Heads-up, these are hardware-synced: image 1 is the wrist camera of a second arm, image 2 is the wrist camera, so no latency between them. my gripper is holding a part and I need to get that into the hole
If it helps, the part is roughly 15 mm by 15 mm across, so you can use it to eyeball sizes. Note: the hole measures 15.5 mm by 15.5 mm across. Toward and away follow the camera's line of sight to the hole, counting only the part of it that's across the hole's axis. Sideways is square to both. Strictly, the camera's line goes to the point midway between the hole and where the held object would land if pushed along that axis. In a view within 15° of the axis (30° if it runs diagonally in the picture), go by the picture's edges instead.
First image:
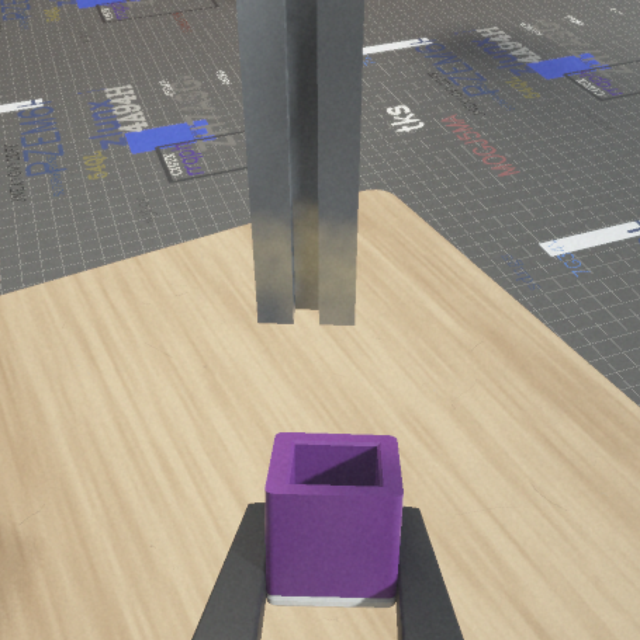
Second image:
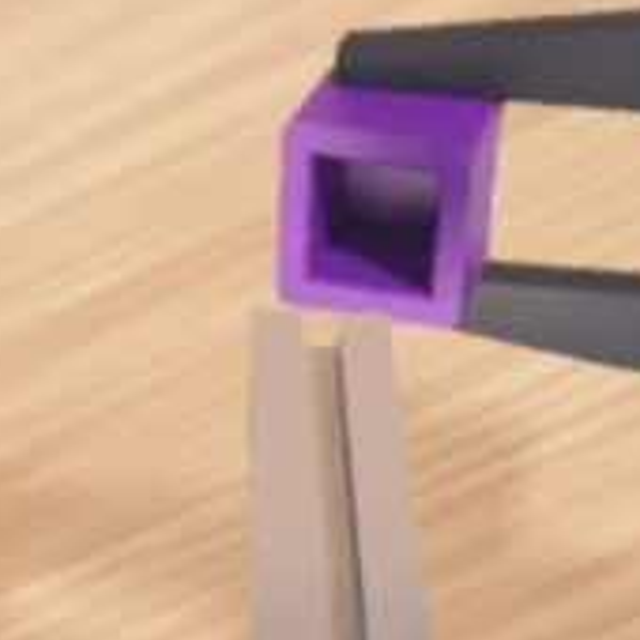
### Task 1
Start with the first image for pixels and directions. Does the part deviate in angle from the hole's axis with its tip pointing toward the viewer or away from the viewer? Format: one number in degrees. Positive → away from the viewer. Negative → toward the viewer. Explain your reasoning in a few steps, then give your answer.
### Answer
If it were straight, the part would be seen about 74° from end-on
It's seen about 58° from end-on
Its back end leans 74 - 58 = 16° toward the viewer, so its tip points away from the viewer
Answer: +16

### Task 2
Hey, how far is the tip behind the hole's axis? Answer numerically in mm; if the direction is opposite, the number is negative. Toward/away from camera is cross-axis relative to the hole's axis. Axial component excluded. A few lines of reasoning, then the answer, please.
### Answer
The first image: tip at (308, 298), hole at (335, 462)
The second image: tip at (316, 372), hole at (371, 227)
Let g be the gap along the axis, d the offset away from the first image's camera, and s the offset to the right in the first image
s ≈ -5.1 mm
In the first image it looks 26.4 mm out along the axis: 0.88 g + 0.47 d + 0.01 s = 26.4
In the second image it looks 2.9 mm across the axis (right is positive): -0.89 d - 0.45 s = 2.9
Solving: g = 30.4 mm, d = -0.7 mm
Answer: -0.7

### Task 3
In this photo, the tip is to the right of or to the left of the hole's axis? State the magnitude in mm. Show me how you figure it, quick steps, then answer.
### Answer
Tip at (308, 298), hole at (335, 462)
Gap along the axis ≈ 30.4 mm
Pushed straight in, it lands at (306, 463)
Its miss has a component of 28.7 px to the left
Scale that way ≈ 5.59 px/mm
Offset = 28.7 / 5.59 = 5.1 mm
Answer: 5.1 mm left
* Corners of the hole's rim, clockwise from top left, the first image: (294, 441), (377, 443), (380, 485), (289, 482)
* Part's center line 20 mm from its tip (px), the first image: (306, 180)
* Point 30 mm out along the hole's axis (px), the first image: (340, 300)
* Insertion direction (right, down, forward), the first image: [-0.04, 0.90, 0.43]
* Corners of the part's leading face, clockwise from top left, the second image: (250, 307), (387, 313), (379, 434), (247, 430)
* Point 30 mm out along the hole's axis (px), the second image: (312, 327)
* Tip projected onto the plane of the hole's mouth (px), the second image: (375, 268)
